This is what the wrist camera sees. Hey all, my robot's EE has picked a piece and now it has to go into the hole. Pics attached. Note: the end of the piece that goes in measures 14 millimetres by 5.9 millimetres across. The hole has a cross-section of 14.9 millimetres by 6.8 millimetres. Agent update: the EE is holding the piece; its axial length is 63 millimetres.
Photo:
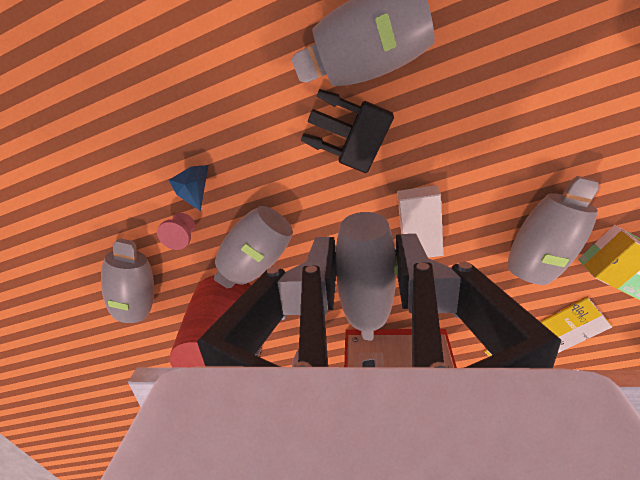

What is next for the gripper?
It's lined up and straight, so slide it straight in.
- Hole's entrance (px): (368, 369)
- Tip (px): (367, 333)
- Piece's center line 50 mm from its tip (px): (365, 251)
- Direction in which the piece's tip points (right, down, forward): [0.09, 0.86, 0.51]
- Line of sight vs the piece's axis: 45 degrees
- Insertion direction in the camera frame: [0.09, 0.86, 0.51]
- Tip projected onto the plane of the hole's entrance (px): (368, 369)
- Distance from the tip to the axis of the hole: 0.1 mm
